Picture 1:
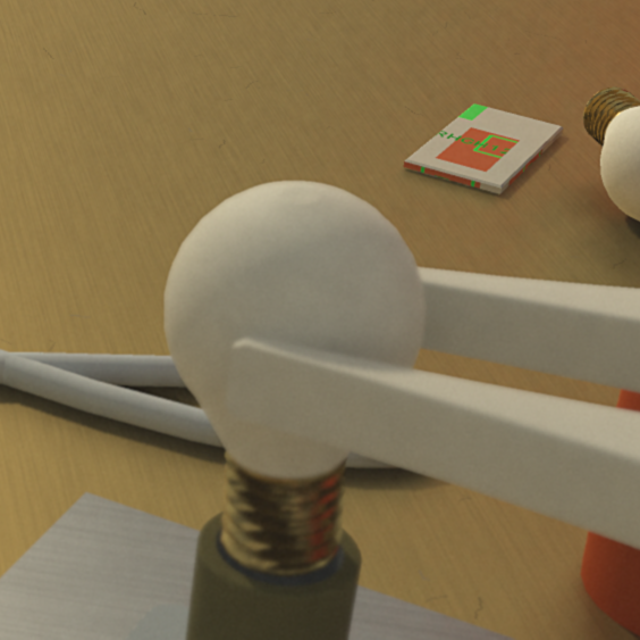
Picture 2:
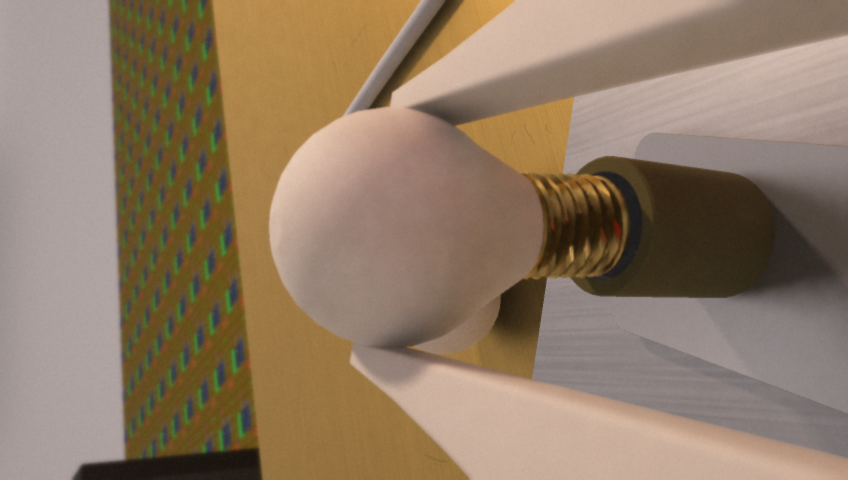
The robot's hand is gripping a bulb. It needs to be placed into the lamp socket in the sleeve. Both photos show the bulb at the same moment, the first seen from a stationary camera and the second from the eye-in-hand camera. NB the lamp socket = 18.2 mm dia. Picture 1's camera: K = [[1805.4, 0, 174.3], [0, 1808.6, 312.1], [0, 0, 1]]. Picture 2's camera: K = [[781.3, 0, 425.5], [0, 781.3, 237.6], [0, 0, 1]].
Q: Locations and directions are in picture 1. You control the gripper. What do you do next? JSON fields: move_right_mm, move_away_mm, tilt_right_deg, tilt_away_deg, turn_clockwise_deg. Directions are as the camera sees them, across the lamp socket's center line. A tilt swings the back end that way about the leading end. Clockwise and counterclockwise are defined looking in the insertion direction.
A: {"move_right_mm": -0.1, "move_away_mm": 0.0, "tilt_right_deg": 4, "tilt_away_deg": 3, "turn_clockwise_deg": 0}
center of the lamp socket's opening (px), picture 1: (279, 547)
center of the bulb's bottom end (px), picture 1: (281, 542)
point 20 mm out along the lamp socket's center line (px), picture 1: (297, 426)
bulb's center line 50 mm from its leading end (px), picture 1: (298, 225)
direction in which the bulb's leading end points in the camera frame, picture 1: [-0.02, 0.87, 0.50]
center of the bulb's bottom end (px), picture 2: (597, 225)
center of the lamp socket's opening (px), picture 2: (601, 226)
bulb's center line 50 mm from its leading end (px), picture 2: (306, 228)
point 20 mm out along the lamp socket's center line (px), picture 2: (503, 218)
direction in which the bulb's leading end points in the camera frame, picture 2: [0.89, -0.02, 0.46]
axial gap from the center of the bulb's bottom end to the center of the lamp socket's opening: 0.9 mm
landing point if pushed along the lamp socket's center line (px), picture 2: (601, 225)
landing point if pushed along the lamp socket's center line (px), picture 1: (280, 547)

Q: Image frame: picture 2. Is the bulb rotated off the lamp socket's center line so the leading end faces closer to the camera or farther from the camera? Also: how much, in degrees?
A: closer, 3°

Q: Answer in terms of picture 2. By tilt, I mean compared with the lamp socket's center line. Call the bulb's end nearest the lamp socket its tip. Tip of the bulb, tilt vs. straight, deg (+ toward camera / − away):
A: 3°
